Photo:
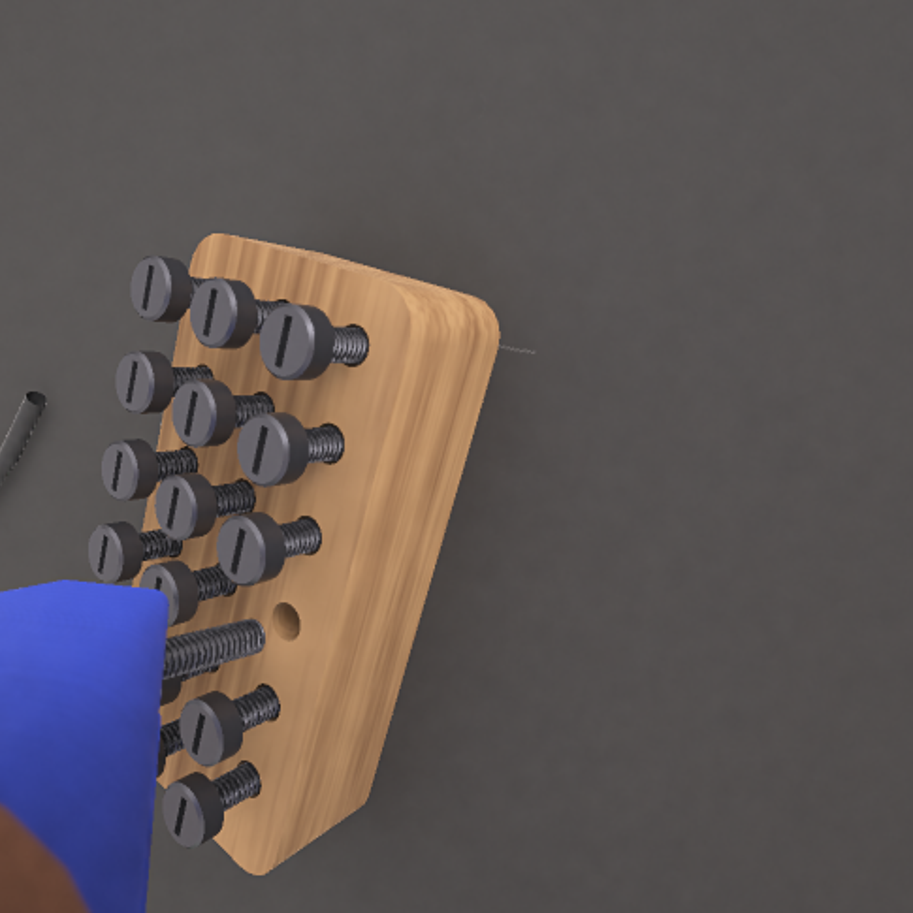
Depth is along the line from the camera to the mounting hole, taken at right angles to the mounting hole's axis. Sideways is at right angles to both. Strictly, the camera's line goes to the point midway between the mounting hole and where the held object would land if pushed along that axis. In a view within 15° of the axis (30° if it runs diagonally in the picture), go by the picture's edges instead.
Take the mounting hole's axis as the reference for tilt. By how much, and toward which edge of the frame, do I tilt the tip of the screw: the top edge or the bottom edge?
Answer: 4° toward the top edge

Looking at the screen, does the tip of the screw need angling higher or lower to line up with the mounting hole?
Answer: Higher

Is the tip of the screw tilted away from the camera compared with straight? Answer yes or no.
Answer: yes

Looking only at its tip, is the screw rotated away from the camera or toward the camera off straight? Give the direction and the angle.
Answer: Away from the camera, 4°

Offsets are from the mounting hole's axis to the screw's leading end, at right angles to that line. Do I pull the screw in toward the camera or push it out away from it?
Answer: Push it out away from the camera, 2.8 mm.

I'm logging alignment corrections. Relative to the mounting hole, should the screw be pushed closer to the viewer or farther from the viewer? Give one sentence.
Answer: It should be pushed farther from the viewer.

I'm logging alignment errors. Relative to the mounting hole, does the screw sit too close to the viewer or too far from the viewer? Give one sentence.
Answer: It sits too close to the viewer.
